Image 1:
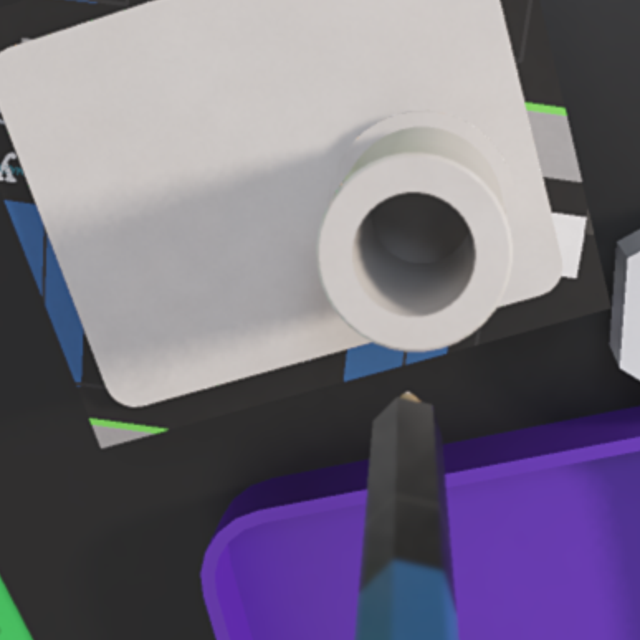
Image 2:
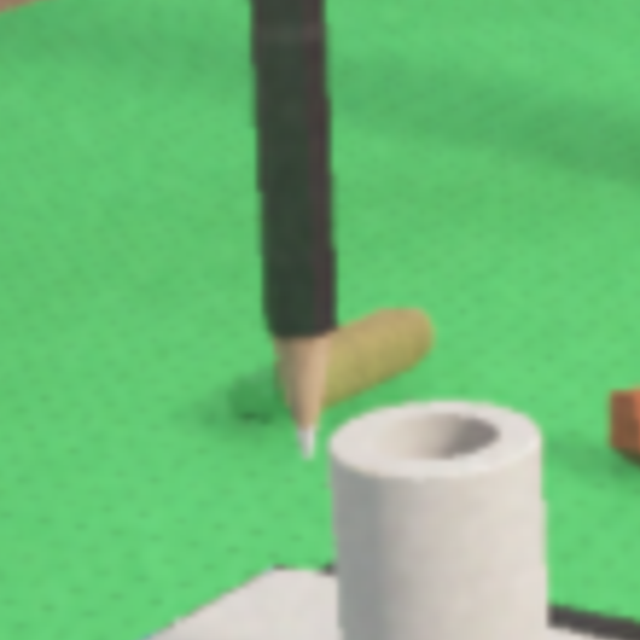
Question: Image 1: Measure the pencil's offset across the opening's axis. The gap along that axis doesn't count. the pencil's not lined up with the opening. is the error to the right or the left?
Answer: to the left

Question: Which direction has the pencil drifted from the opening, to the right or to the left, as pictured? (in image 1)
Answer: It has drifted to the left.

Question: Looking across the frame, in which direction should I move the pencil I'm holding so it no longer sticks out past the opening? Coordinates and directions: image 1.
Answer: To the right.

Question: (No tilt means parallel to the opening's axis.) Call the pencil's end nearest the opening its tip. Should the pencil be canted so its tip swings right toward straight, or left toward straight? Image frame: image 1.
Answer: Right

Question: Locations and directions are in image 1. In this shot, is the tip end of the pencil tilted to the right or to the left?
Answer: It's tilted to the left.

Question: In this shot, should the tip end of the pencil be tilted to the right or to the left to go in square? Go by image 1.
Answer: It should be tilted to the right.

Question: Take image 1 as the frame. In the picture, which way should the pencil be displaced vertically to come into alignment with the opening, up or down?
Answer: Up
